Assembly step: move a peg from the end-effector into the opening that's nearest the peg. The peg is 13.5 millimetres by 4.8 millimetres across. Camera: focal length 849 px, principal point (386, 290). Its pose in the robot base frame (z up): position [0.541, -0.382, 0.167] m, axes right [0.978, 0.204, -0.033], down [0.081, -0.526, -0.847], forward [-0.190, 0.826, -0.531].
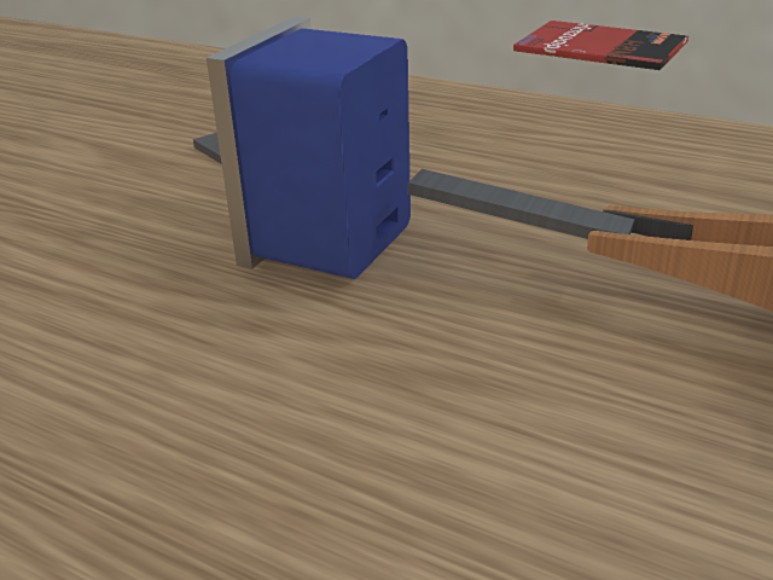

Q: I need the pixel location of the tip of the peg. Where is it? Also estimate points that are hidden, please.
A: (414, 181)
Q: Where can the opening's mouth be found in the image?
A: (385, 171)
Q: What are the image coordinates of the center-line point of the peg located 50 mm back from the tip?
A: (544, 213)
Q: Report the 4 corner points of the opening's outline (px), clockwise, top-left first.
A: (377, 172), (393, 158), (393, 170), (377, 185)
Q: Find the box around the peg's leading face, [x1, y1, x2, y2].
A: [407, 168, 421, 194]
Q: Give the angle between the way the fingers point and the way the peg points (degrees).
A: 6°
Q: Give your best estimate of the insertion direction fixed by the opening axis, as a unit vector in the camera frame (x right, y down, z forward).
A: [-0.90, -0.21, 0.39]
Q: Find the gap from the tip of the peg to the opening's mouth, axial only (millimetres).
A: 12 mm
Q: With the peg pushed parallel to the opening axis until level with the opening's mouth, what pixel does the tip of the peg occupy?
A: (384, 176)
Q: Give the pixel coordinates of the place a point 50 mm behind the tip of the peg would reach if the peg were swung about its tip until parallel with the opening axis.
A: (544, 204)
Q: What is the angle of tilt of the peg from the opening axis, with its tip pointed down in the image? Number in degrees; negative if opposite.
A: -4
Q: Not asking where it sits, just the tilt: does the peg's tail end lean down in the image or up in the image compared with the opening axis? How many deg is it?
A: down, 4°
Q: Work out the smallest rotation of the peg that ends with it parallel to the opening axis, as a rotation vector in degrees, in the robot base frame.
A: [-1, -5, -3]
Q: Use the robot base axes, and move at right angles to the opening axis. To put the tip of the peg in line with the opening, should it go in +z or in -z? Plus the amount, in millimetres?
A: +z, 2 mm
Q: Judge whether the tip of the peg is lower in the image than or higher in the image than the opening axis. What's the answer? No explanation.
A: lower
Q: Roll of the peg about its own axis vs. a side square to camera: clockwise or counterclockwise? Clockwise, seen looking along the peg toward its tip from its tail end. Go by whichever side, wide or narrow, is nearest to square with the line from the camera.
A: counterclockwise
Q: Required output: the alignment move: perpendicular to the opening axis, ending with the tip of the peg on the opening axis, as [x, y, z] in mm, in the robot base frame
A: [0.1, 0.5, 1.5]
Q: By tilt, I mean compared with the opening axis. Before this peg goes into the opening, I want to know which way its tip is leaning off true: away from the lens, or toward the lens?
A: Toward the lens
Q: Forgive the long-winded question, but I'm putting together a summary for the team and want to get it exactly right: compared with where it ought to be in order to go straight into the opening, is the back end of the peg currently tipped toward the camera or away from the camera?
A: Away
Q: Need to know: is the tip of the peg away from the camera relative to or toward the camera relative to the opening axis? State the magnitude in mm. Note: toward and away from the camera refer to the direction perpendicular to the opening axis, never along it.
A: 0 mm
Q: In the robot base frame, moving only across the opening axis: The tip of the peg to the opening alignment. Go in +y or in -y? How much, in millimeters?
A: +y, 1 mm
